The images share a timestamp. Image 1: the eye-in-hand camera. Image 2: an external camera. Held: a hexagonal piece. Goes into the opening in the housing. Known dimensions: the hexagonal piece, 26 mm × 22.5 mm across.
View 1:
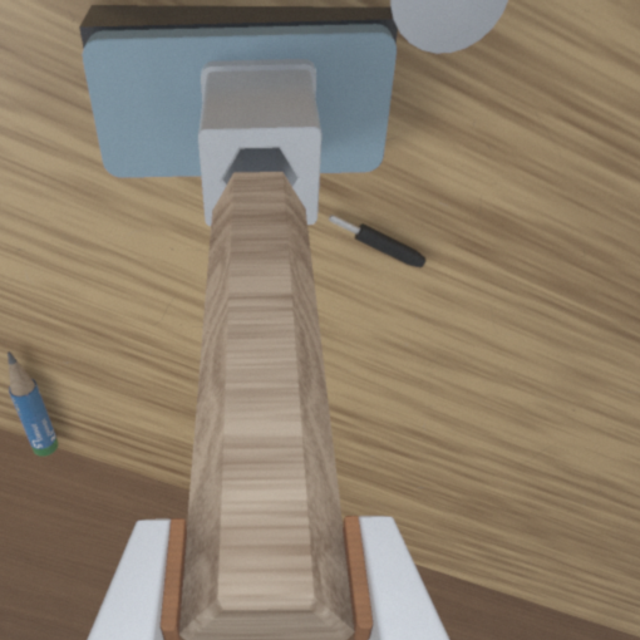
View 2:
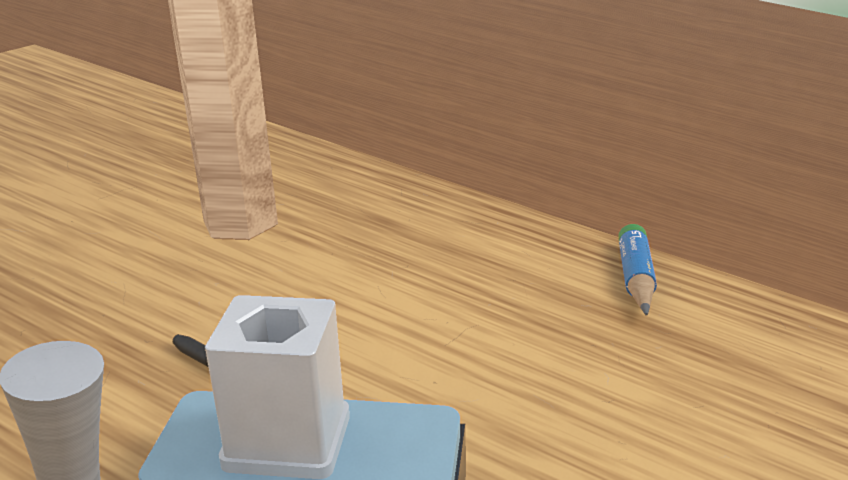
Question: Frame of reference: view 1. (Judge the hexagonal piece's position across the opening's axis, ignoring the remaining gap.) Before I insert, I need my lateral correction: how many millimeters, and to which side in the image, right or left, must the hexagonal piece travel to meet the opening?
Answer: 0.7 mm, right
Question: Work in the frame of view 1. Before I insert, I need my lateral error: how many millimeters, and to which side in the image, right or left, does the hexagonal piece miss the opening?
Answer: 0.7 mm, left
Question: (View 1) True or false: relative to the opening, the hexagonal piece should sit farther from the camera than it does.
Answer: True
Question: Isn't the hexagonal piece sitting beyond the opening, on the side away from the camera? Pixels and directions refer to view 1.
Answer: No
